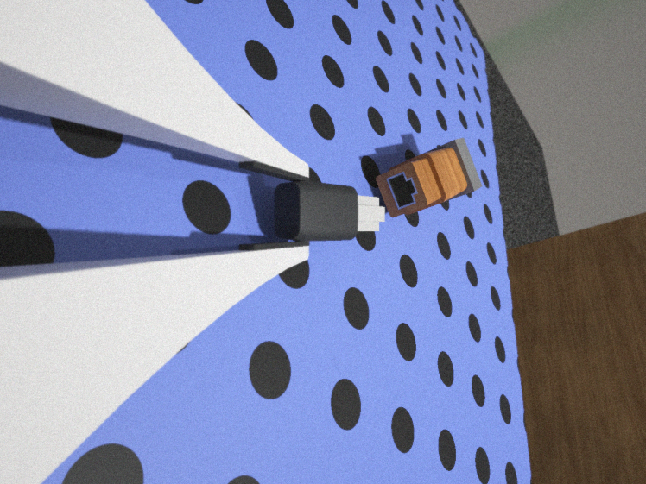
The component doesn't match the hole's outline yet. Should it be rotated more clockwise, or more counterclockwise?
It should be rotated more counterclockwise.
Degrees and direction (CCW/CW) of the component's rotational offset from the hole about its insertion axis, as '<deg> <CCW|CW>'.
16 CW
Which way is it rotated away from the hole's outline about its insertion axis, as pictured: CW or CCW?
CW
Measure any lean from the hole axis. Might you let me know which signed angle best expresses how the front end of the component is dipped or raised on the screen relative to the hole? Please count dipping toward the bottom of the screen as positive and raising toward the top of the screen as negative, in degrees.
+15°
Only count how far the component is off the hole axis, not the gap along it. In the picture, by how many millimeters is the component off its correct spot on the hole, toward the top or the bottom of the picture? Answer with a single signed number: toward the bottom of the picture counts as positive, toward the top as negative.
+3.9 mm
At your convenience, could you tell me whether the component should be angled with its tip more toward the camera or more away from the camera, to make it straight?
Away
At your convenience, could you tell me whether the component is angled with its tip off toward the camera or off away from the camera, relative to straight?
Toward
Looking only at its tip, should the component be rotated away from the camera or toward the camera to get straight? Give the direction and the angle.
Away from the camera, 3°
